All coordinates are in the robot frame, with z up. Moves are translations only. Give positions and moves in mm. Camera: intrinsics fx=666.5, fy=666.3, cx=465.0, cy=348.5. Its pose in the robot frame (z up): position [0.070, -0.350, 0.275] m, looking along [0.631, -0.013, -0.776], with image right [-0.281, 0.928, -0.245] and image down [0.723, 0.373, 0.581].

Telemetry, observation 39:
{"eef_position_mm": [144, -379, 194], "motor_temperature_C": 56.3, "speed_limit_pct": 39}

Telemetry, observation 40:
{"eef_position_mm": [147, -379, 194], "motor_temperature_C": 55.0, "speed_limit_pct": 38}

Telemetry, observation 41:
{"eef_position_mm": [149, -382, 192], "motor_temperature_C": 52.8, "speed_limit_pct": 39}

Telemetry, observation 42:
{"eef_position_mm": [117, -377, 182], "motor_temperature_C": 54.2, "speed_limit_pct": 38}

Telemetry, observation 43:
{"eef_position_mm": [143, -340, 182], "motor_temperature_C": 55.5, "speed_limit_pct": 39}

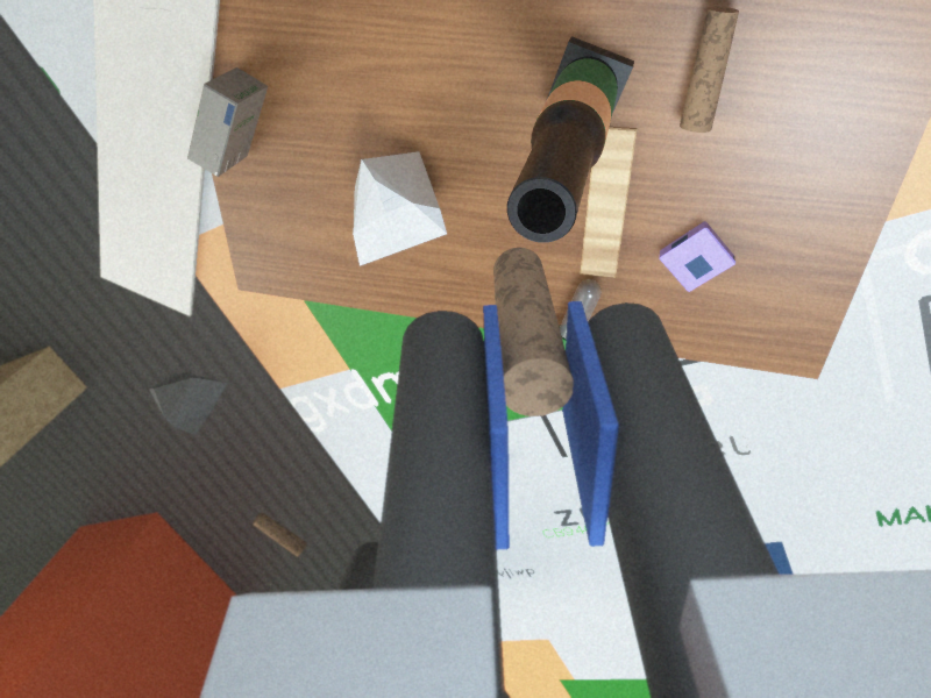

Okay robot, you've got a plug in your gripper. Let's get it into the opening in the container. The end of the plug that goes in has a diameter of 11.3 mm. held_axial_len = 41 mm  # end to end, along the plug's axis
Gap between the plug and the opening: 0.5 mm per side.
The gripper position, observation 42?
[117, -377, 182]
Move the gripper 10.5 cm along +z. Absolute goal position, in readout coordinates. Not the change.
[143, -340, 287]
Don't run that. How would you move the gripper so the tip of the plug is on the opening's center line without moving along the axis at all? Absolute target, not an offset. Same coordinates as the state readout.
[144, -340, 182]
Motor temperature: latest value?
55.5 C
